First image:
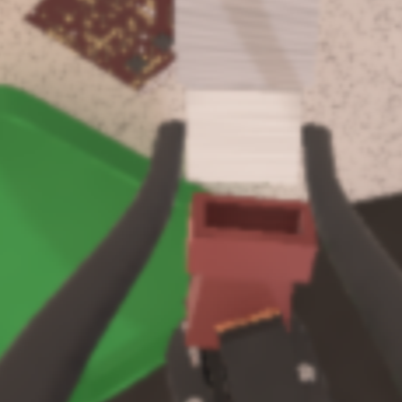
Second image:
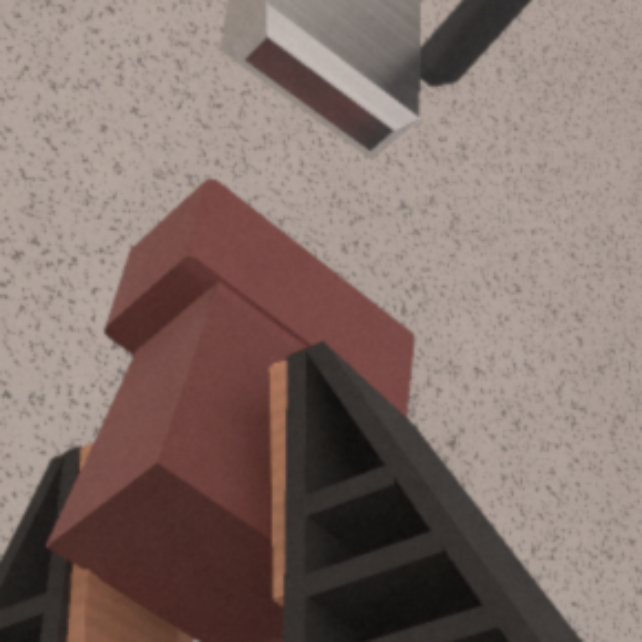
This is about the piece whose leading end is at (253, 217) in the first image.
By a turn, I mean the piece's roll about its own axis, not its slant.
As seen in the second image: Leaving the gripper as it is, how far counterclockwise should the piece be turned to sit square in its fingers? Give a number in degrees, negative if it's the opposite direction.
-15
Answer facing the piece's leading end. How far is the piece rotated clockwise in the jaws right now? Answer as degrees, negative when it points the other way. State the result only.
15
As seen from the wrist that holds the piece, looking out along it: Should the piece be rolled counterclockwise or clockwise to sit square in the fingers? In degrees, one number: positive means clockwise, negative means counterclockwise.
15
